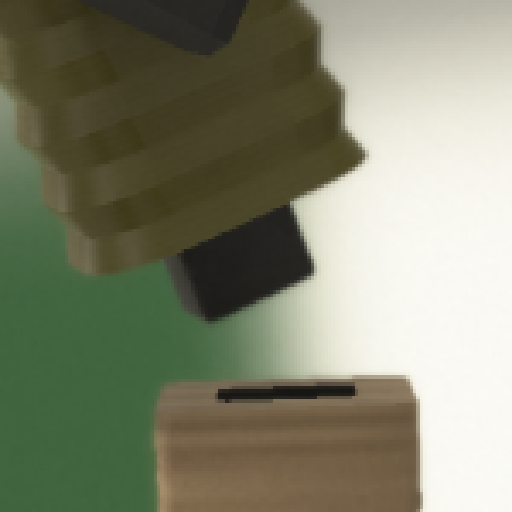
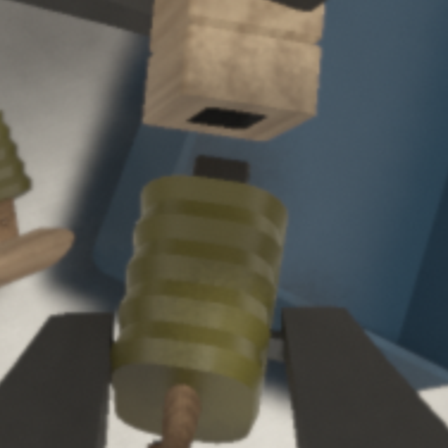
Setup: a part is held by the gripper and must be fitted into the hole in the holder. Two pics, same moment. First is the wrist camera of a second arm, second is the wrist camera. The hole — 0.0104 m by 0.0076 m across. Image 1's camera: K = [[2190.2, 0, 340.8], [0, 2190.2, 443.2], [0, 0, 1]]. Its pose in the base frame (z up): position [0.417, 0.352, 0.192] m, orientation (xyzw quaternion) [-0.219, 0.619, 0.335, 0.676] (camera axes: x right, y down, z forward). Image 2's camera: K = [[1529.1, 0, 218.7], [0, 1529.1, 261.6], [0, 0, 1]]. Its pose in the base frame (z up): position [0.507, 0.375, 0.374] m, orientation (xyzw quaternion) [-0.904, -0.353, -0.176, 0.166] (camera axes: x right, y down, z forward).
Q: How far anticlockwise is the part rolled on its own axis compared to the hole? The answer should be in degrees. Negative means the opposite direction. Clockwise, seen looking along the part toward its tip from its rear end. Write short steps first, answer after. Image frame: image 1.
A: Across its tip, its midline runs from [198, 318] to [303, 270]
Matched to the hole, that would run from [195, 314] to [306, 273]
So it's rolled about 18° anticlockwise
Answer: 18
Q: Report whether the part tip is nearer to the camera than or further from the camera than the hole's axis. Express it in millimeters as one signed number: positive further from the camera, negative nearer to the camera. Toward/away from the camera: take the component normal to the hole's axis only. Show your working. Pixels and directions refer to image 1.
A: Image 1: tip at [250, 294], hole at [286, 392]
Image 2: tip at [222, 177], hole at [226, 118]
Let g be the gap along the axis, d the offset away from image 1's camera, and s the offset to the right in image 1
s ≈ -2.3 mm
In image 1 it looks 7.3 mm out along the axis: 0.99 g + 0.13 d = 7.3
In image 2 it looks 0.1 mm across the axis (right is positive): 0.96 d - 0.27 s = 0.1
Solving: g = 7.4 mm, d = -0.5 mm
Answer: -0.5
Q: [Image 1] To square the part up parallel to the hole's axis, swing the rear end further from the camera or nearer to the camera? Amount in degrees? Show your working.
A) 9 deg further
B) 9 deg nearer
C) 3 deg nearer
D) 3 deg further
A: If it were straight, the part would be seen about 85° from end-on
It's seen about 76° from end-on
Its rear end leans 85 - 76 = 9° nearer to the camera, so its tip points further from the camera
Answer: A
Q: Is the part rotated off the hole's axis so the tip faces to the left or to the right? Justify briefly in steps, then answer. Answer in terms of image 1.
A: Tip at [250, 294]
10 mm back along its center line: [201, 168]
If it were straight, that would be at [245, 157]
The difference has a component of 43.4 px to the left
At about 13.82 px/mm, that's 43.4 / 13.82 = 3.1 mm
Its rear end leans asin(3.1 / 10) = 18° that way, so its tip points to the right
Answer: right
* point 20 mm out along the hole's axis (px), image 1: [275, 120]
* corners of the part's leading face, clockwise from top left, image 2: [196, 154], [250, 161], [246, 199], [195, 192]
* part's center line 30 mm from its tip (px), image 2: [180, 415]
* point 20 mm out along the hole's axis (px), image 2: [211, 286]
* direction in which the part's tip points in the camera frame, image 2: [0.15, -0.88, 0.46]
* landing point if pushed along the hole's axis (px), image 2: [227, 114]
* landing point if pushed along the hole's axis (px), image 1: [255, 394]
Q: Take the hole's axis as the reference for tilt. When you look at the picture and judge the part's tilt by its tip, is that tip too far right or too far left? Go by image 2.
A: The tip is too far right.
